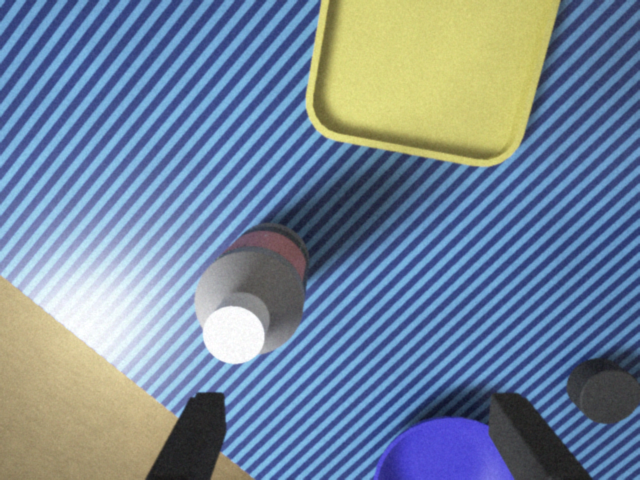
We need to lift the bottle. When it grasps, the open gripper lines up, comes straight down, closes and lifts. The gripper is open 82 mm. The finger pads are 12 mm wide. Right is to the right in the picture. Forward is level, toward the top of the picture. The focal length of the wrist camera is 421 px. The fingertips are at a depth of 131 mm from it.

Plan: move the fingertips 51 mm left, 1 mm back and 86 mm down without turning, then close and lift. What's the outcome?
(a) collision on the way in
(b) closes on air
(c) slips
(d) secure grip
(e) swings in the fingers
d
